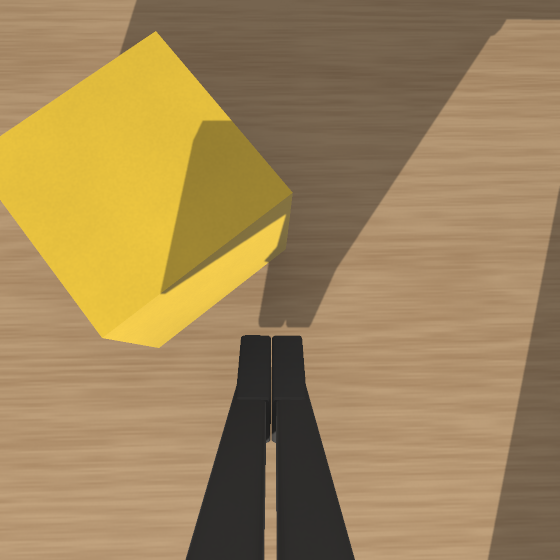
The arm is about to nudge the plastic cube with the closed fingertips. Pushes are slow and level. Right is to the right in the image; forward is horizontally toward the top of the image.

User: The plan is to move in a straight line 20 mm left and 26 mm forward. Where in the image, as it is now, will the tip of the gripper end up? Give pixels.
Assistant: (207, 273)

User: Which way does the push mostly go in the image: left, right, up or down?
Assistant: up

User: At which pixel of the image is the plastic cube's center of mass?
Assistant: (157, 212)

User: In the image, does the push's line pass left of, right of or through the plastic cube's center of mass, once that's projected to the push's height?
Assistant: Through it

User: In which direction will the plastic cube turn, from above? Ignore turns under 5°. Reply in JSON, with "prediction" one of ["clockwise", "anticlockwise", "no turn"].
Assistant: {"prediction": "no turn"}
